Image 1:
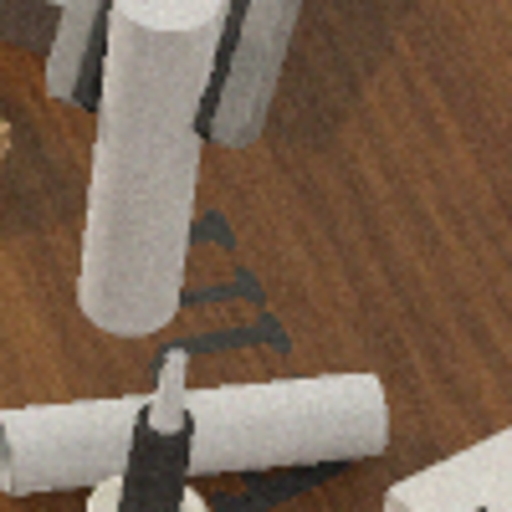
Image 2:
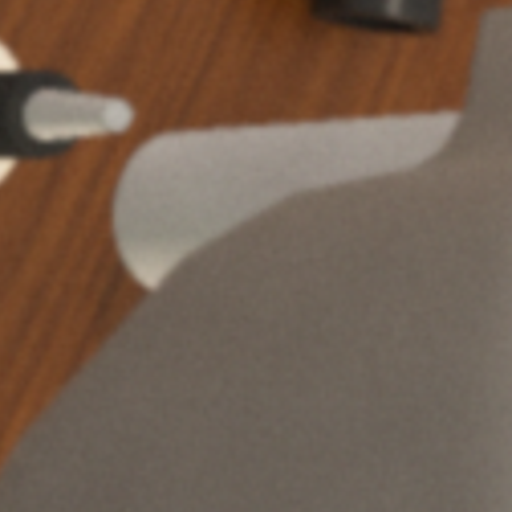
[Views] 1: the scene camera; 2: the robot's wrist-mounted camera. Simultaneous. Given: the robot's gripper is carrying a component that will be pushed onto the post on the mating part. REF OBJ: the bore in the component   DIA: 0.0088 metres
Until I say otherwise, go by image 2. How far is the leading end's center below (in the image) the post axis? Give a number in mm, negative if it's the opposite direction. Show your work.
Leading end at (176, 213), post at (117, 115)
Gap along the axis ≈ 5.4 mm
Pushed straight on, it lands at (137, 210)
Its miss has a component of 93.7 px down in the image
Scale that way ≈ 13.29 px/mm
Offset = 93.7 / 13.29 = 7.1 mm
Final answer: +7.1
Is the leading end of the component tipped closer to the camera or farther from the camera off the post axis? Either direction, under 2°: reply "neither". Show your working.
If it were straight, the component would be seen about 33° from end-on
It's seen about 39° from end-on
Its back end leans 39 - 33 = 6° farther from the camera, so its leading end points closer to the camera
Final answer: closer
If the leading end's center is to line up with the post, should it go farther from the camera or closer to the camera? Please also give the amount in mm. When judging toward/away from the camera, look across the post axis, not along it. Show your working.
Image 2: leading end at (176, 213), post at (117, 115)
Image 1: leading end at (128, 298), post at (177, 356)
Let g be the gap along the axis, d the offset away from image 2's camera, and s the offset downward in image 2
s ≈ 7.1 mm
In image 2 it looks 4.5 mm out along the axis: 0.51 g + 0.86 d - 0.04 s = 4.5
In image 1 it looks 5.8 mm out along the axis: 0.72 g - 0.53 d + 0.45 s = 5.8
Solving: g = 5.4 mm, d = 2.4 mm
Final answer: 2.4 mm closer
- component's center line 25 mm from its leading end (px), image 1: (146, 162)
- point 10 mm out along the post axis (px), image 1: (188, 297)
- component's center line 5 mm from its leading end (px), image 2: (220, 212)
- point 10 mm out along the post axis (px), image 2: (189, 116)
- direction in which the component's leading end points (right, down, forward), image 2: [-0.76, 0.12, 0.64]
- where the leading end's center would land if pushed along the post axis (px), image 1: (122, 330)
